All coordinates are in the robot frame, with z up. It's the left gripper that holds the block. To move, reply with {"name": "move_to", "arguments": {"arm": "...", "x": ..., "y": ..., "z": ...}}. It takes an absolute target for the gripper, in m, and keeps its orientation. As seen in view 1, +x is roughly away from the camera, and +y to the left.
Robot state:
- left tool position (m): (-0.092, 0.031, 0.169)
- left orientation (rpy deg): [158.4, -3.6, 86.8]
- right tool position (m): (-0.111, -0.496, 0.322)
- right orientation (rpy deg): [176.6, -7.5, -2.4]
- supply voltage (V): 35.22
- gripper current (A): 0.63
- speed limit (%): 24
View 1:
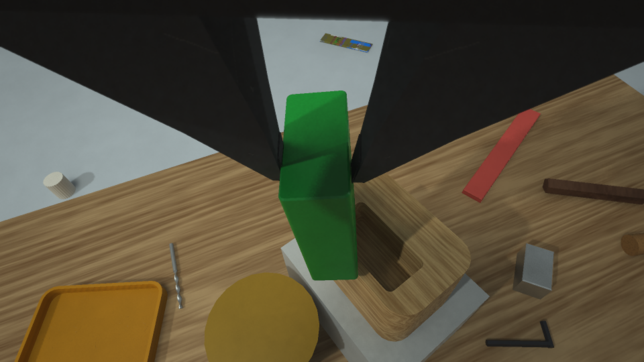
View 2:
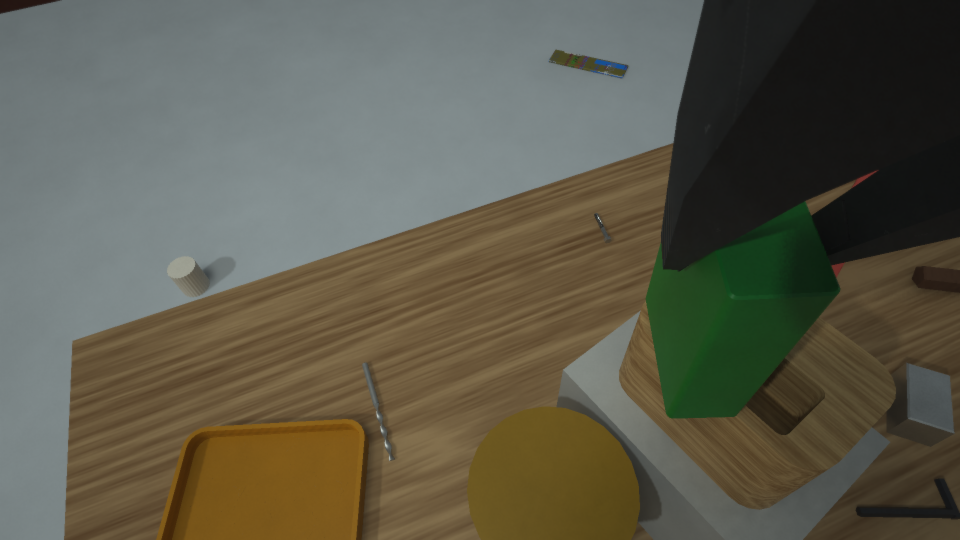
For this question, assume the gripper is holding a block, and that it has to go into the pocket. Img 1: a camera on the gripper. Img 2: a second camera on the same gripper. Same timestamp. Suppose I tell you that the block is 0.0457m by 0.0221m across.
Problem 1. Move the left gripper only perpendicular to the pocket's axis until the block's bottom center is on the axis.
{"name": "move_to", "arguments": {"arm": "left", "x": -0.094, "y": 0.011, "z": 0.169}}
